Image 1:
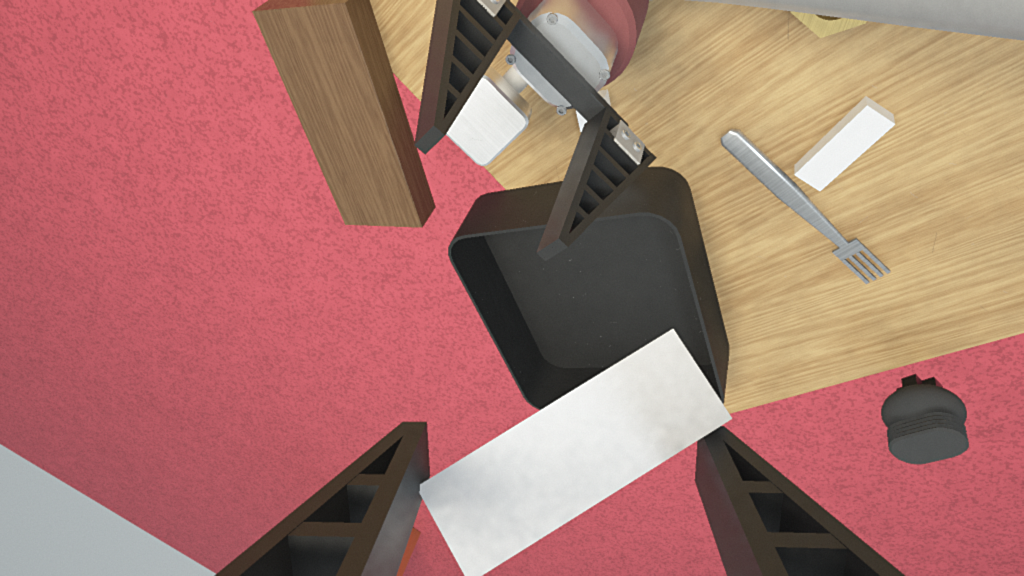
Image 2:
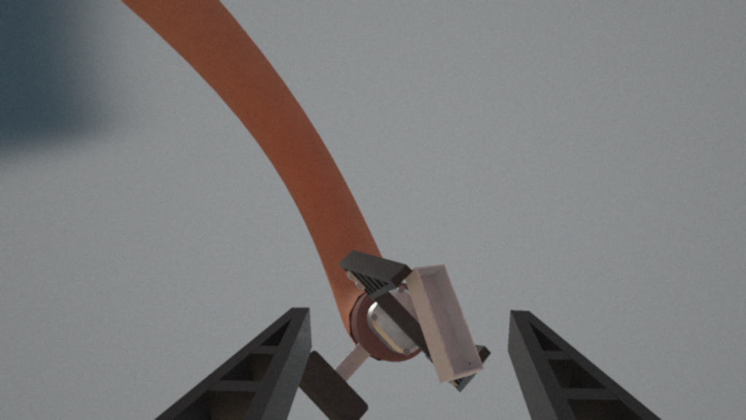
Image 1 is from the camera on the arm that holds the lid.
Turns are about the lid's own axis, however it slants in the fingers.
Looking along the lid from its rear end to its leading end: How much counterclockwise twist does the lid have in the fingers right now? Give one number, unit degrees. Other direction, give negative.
31.9
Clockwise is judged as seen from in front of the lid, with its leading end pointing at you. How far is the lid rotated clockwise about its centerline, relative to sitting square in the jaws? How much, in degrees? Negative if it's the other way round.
31.9
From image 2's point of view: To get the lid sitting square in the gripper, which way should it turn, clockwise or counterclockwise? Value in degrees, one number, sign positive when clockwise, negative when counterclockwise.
-31.9
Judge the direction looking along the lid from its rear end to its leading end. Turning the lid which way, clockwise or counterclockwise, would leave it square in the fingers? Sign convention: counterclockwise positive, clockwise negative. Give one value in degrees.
-31.9
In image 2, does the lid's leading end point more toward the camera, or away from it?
Toward
